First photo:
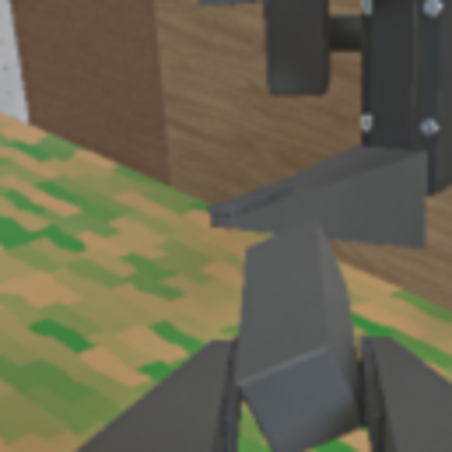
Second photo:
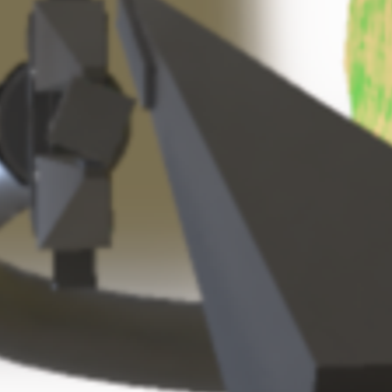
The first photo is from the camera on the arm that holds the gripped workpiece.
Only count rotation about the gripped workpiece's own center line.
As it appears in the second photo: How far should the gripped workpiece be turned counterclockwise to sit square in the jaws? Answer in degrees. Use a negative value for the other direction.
23
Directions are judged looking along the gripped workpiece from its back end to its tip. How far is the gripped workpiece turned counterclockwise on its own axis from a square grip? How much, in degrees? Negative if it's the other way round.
23
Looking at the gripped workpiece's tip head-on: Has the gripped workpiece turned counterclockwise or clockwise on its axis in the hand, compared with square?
Clockwise
